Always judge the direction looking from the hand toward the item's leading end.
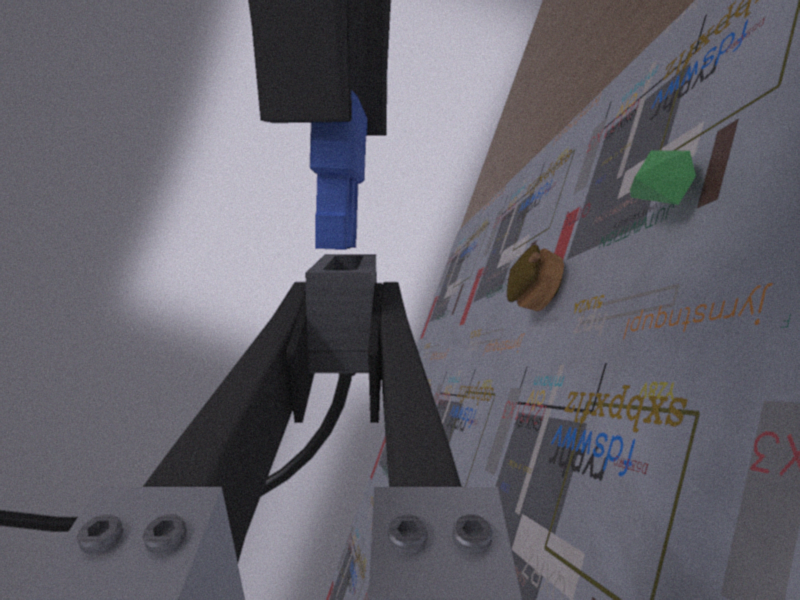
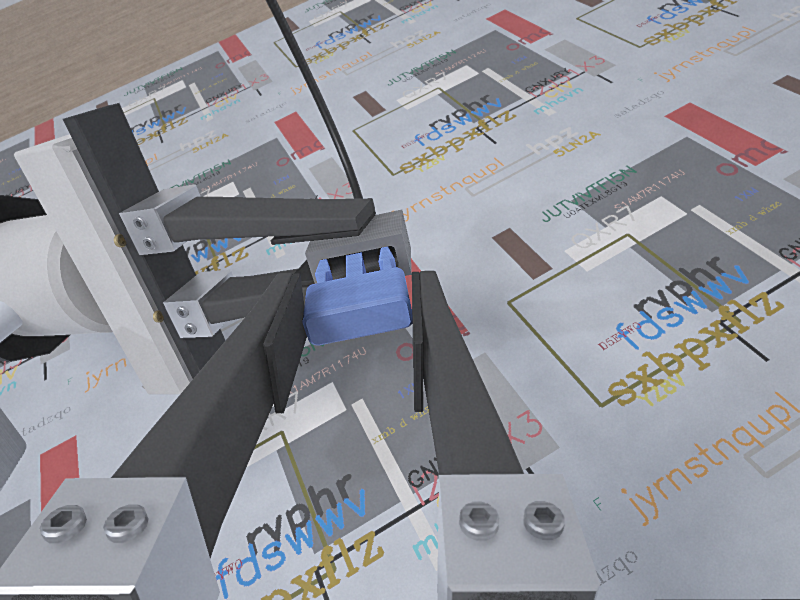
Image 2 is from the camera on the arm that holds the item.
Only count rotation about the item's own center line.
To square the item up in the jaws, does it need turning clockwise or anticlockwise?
clockwise
